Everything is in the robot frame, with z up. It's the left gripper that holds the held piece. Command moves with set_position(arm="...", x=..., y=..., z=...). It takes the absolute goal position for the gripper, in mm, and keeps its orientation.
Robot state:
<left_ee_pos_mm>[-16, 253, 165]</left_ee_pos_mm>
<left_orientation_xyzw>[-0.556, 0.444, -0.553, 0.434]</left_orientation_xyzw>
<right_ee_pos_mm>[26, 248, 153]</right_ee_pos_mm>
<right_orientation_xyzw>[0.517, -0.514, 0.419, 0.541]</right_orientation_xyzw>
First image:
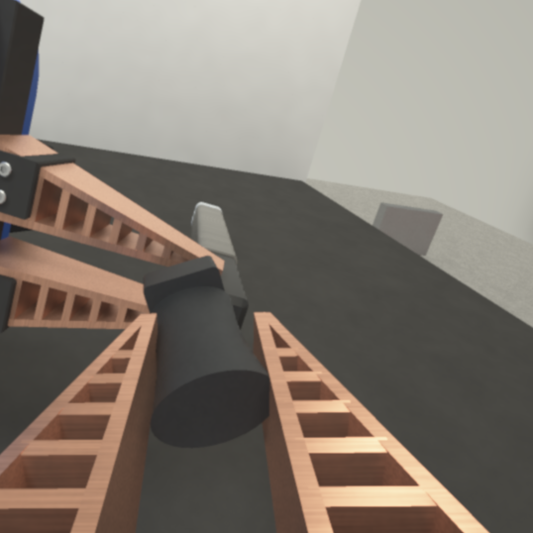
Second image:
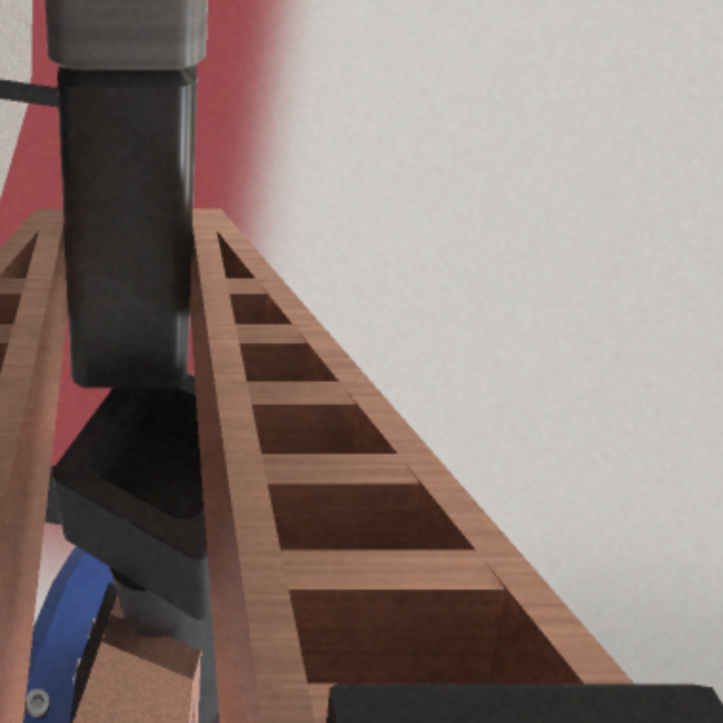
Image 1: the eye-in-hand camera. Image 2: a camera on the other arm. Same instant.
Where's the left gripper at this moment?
[-16, 253, 165]
